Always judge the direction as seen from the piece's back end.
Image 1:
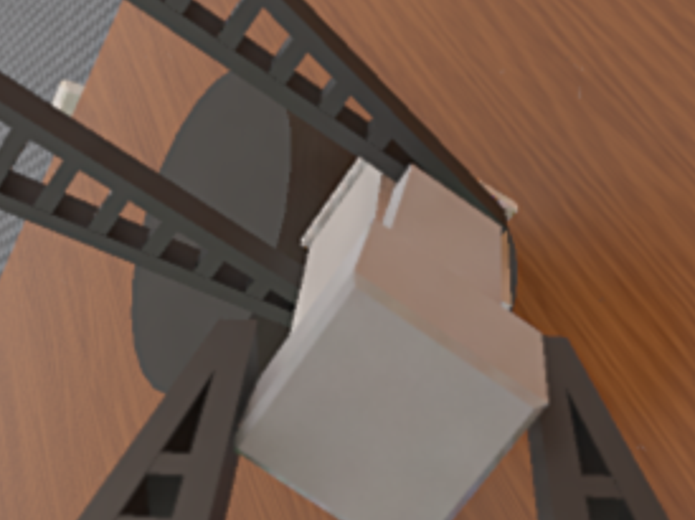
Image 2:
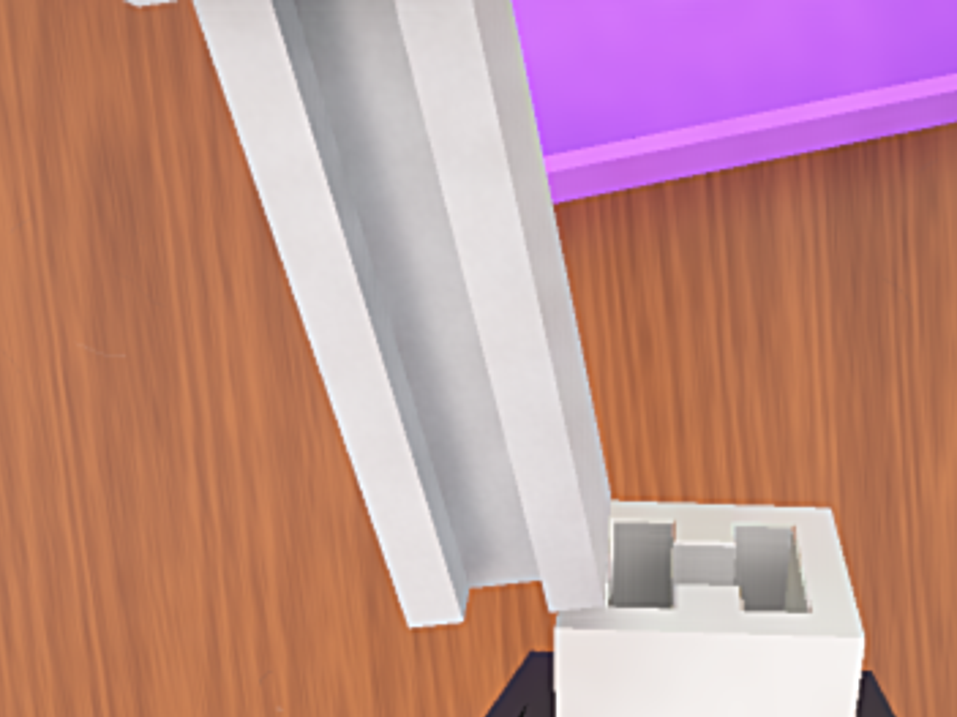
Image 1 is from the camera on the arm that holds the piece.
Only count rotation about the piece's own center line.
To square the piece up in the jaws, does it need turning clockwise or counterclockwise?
counterclockwise
